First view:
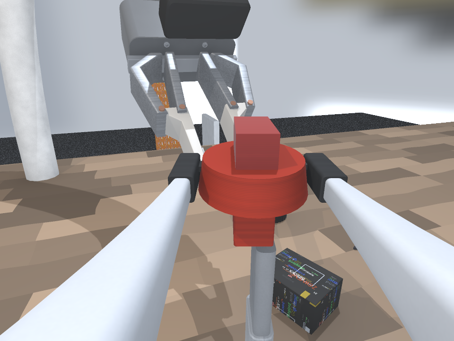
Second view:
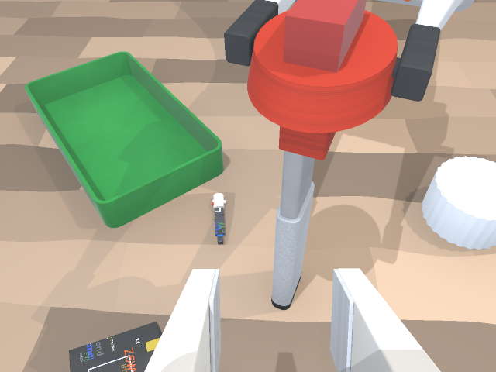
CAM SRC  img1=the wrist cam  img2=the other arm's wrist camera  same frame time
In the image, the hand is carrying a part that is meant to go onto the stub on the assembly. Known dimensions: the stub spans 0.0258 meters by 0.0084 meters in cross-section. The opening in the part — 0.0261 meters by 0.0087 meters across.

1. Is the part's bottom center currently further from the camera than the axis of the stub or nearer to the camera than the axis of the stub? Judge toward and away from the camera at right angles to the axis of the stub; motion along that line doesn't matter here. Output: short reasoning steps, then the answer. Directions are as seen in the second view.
The second view: bottom at (314,126), stub at (304,118)
The first view: bottom at (250,225), stub at (263,235)
Let g be the gap along the axis, d the offset away from the second view's camera, and s the offset to the right in the second view
s ≈ 4.1 mm
In the second view it looks -2.6 mm out along the axis: 0.79 g + 0.61 d - 0.01 s = -2.6
In the first view it looks 4.1 mm out along the axis: 0.84 g - 0.51 d - 0.2 s = 4.1
Solving: g = 1.9 mm, d = -6.6 mm
=> nearer
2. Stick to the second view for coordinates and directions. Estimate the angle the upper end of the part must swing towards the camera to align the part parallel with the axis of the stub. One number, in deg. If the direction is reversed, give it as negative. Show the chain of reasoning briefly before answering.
If it were straight, the part would be seen about 51° from end-on
It's seen about 51° from end-on
Its upper end leans 51 - 51 = 0°
=> 0
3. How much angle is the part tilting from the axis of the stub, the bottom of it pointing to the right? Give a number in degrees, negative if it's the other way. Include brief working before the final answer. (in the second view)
Bottom at (314,126)
30 mm back along its center line: (324,51)
If it were straight, that would be at (324,51)
The difference has a component of 0.0 px to the left
At about 3.19 px/mm, that's 0.0 / 3.19 = 0.0 mm
Its upper end leans asin(0.0 / 30) = 0° that way
=> 0
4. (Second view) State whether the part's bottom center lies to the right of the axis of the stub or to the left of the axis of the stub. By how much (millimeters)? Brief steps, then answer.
Bottom at (314,126), stub at (304,118)
Gap along the axis ≈ 1.8 mm
Pushed straight on, it lands at (313,130)
Its miss has a component of 10.7 px to the right
Scale that way ≈ 2.65 px/mm
Offset = 10.7 / 2.65 = 4.0 mm
=> right, 4.0 mm
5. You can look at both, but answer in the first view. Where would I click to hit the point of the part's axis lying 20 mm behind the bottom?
(251,186)
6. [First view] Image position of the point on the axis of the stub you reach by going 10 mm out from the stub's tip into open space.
(264,215)
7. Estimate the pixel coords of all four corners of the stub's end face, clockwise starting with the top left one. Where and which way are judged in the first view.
(251,220), (268,220), (277,252), (256,252)
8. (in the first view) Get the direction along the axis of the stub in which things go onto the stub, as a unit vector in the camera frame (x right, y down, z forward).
[0.00, 0.93, 0.36]
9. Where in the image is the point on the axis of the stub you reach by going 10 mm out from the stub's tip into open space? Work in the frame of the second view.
(306,96)
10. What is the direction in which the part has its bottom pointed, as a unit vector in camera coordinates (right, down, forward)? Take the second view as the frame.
[0.02, 0.68, 0.74]
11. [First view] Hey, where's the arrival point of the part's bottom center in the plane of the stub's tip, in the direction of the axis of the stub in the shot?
(250,228)
